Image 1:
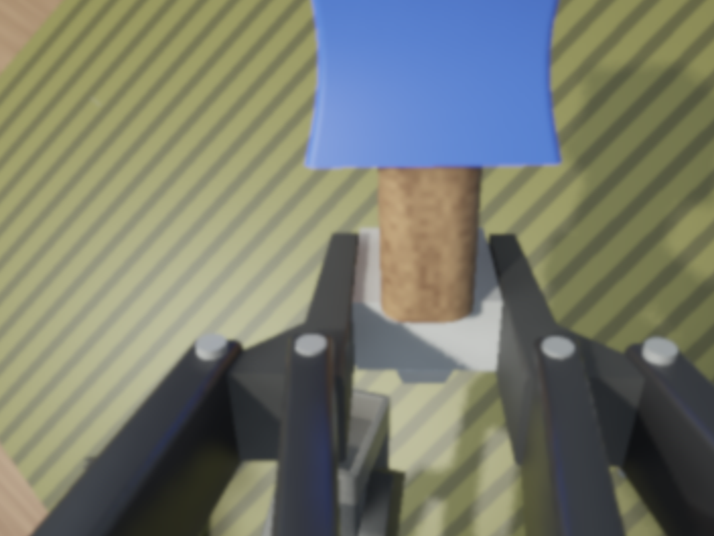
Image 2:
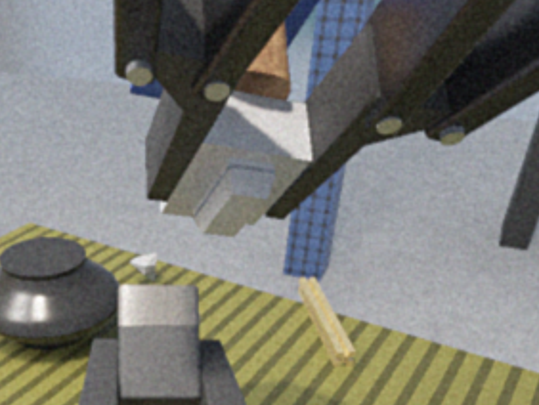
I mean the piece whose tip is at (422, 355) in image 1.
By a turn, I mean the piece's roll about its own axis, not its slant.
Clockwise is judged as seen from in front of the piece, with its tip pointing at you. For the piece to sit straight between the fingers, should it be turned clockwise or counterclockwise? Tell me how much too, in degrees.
0°
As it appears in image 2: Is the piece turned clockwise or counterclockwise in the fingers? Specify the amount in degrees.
0°
